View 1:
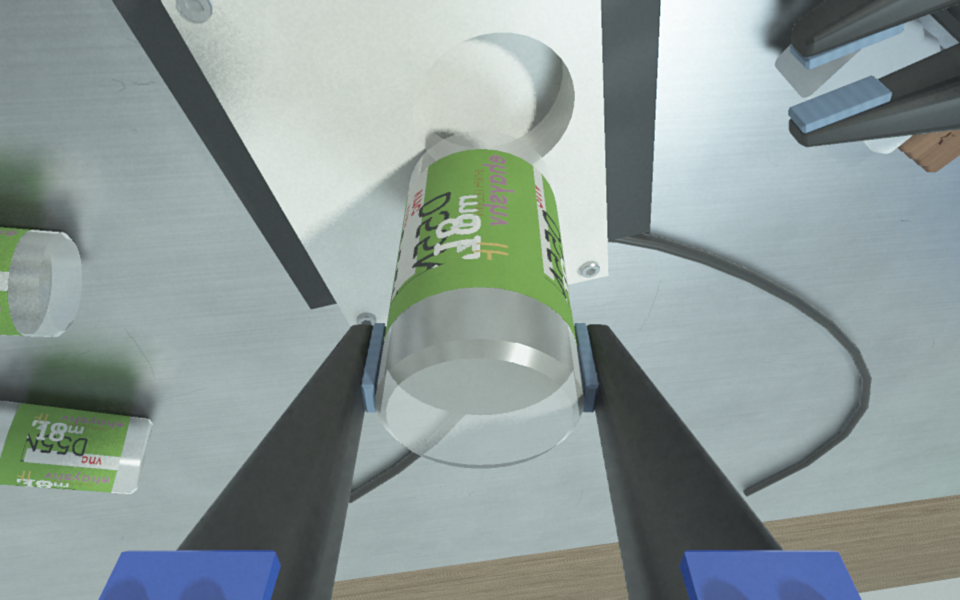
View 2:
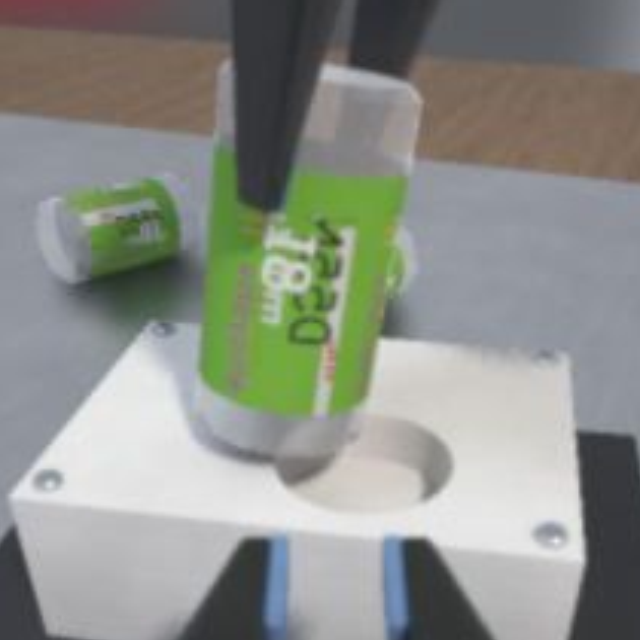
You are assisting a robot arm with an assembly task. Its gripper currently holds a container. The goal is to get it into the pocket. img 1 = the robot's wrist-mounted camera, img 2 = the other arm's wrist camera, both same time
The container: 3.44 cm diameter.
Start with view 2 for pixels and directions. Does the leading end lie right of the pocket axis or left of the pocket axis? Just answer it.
left
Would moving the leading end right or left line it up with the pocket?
right
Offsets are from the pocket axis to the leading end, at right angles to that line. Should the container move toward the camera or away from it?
toward
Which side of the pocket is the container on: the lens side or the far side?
the far side
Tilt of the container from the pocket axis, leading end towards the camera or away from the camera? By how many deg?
towards, 6°
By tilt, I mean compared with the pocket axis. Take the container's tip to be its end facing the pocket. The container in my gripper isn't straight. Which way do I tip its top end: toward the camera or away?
Toward the camera.
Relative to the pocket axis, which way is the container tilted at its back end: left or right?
right
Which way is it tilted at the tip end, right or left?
left
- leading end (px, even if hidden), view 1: (481, 191)
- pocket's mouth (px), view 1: (494, 111)
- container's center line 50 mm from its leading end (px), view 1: (480, 347)
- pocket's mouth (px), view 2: (363, 459)
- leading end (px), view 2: (279, 421)
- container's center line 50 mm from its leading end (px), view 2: (311, 168)
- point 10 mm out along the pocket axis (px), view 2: (364, 416)
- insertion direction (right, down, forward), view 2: [0.00, 0.80, 0.60]
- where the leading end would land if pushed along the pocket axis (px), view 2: (279, 433)
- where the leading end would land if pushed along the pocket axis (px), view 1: (479, 184)
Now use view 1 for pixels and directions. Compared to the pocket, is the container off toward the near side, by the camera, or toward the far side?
Toward the far side, 18.5 mm.
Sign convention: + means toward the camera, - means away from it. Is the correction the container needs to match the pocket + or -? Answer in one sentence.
The correction is +.
